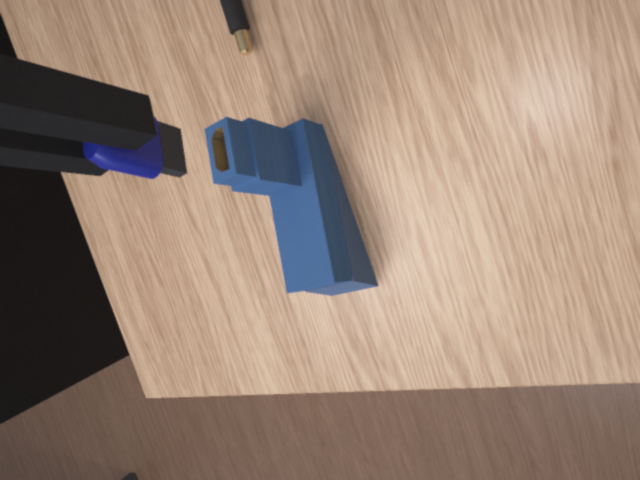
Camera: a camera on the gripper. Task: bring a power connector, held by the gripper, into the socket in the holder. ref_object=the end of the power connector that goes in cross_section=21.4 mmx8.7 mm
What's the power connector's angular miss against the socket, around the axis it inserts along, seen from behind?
4 degrees counterclockwise
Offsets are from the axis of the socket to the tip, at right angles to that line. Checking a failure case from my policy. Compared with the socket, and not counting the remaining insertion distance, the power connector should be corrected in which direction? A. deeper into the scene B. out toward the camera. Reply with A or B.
A
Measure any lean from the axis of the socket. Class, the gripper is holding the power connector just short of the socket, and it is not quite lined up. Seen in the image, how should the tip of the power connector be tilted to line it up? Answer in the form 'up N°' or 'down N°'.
up 4°
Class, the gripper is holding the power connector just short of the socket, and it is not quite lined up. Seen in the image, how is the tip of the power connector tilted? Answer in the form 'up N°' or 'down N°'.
down 4°
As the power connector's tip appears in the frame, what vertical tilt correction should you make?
Tip tilted up
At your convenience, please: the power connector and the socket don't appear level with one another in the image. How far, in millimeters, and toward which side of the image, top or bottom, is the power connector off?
Toward the bottom, 6 mm
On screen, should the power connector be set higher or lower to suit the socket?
higher
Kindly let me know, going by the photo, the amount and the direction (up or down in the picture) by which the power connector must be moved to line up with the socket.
Up, 6 mm
